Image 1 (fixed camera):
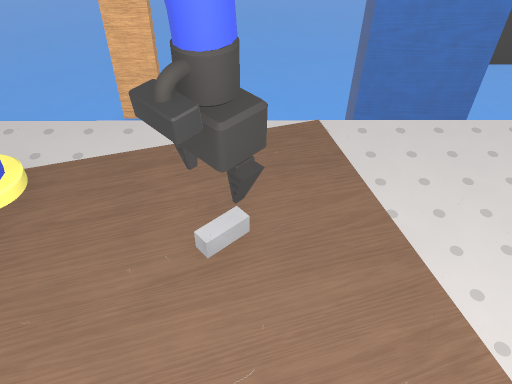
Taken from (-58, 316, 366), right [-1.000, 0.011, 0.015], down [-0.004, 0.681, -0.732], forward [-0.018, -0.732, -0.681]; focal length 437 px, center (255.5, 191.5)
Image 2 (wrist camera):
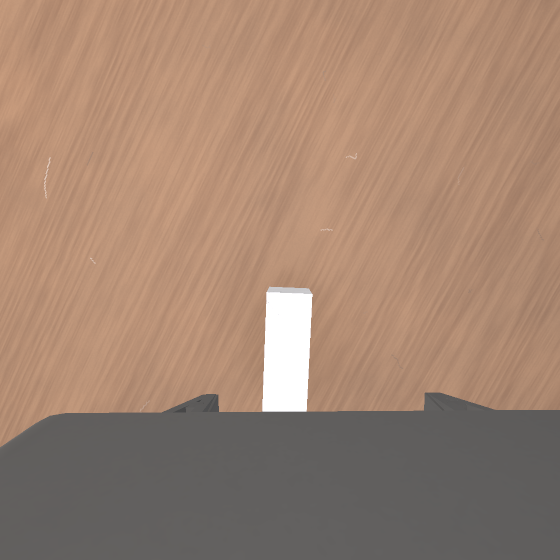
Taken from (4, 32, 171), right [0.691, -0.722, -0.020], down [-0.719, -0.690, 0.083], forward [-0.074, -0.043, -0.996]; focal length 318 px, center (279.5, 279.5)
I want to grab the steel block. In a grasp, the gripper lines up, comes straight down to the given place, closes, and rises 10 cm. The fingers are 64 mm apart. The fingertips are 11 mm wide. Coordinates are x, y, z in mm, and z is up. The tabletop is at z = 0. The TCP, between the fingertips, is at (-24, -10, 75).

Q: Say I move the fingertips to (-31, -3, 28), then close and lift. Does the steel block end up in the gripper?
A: No.
